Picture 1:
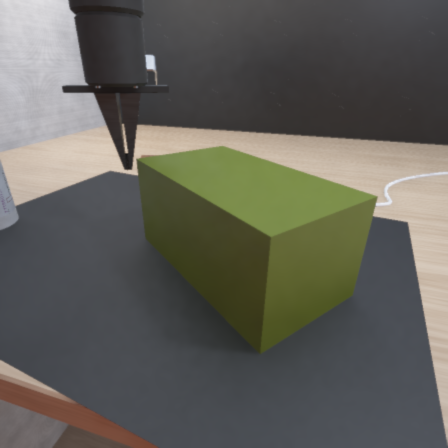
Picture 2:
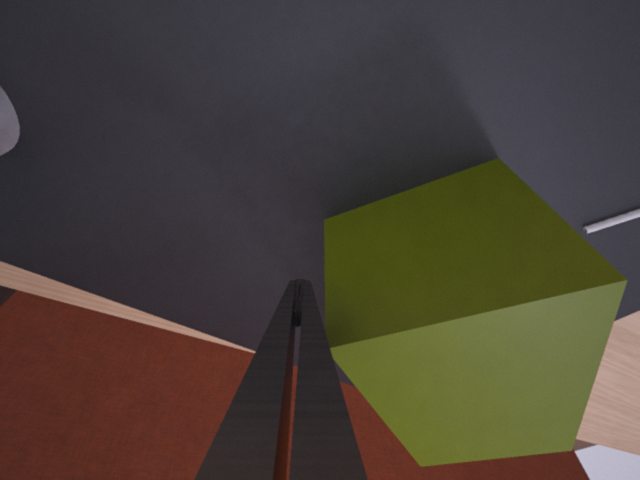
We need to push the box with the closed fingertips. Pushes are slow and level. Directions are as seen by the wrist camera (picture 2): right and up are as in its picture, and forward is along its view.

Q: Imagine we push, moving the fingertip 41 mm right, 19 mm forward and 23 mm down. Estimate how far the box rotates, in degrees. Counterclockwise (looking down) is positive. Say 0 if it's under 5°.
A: 0

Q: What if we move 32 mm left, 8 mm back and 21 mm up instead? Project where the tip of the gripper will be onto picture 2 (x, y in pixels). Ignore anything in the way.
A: [221, 237]

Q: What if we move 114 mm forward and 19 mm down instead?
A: [309, 287]

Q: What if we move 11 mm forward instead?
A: [302, 283]

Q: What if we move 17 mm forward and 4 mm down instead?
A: [303, 288]
